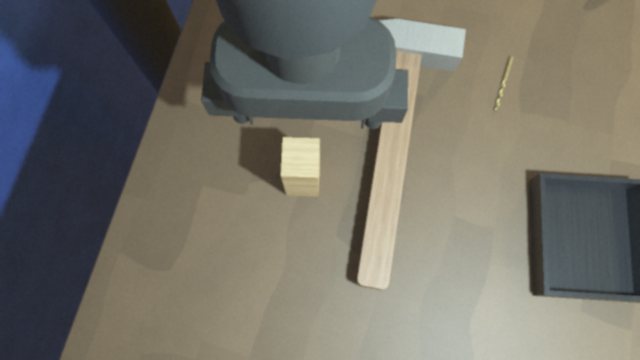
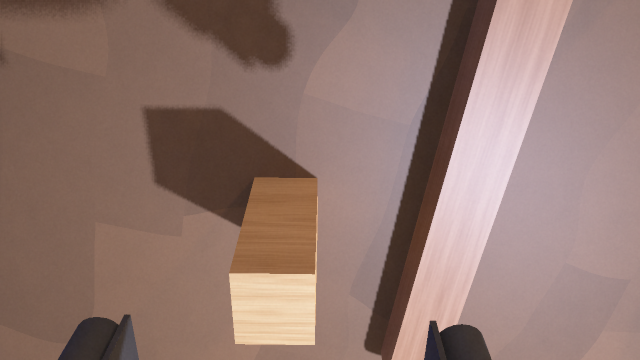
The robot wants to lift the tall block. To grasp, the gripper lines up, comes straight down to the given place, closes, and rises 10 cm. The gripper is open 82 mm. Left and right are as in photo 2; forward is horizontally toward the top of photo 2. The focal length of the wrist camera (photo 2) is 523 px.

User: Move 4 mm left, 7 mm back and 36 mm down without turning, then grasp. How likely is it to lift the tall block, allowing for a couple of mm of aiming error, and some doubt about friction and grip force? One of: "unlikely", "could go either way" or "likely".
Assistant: could go either way
